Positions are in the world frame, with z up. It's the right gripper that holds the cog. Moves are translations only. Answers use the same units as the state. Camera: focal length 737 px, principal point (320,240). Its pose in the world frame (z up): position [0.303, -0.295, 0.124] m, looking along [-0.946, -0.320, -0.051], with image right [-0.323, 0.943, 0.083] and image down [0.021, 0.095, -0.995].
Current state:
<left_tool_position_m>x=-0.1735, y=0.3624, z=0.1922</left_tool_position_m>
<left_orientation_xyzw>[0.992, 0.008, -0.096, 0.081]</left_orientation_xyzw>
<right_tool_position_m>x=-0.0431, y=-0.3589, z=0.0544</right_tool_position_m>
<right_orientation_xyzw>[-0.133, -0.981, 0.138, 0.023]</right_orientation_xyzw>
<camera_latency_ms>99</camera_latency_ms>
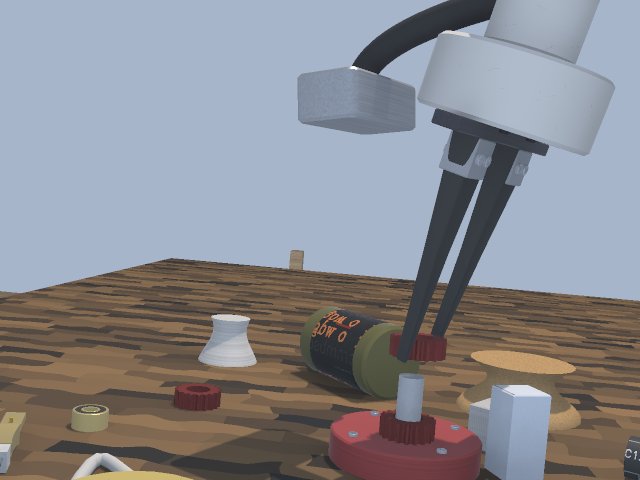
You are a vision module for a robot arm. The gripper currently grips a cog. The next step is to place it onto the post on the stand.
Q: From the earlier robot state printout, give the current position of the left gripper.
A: x=-0.1735, y=0.3624, z=0.1922

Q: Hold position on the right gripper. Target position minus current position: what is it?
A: x=0.0000, y=0.0000, z=0.0000
